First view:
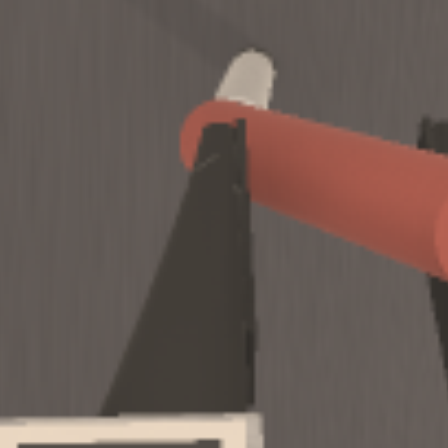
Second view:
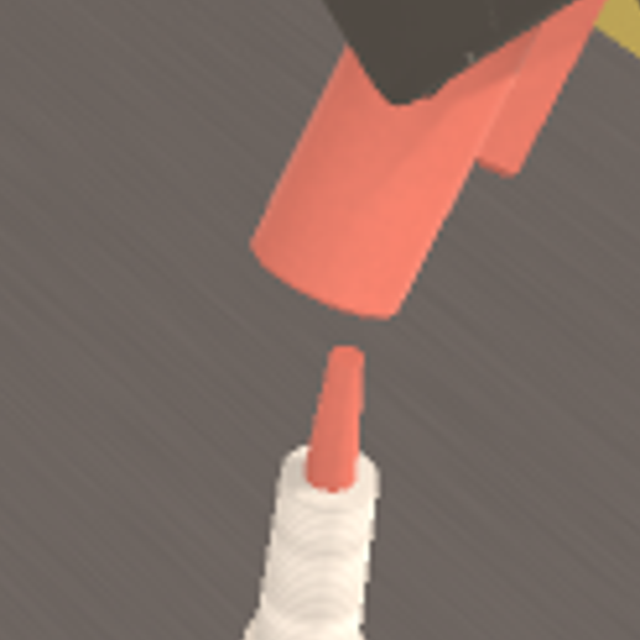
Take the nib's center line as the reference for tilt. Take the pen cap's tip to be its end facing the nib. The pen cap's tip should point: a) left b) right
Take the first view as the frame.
b
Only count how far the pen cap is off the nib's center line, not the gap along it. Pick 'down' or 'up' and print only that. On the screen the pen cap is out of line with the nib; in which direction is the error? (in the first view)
up
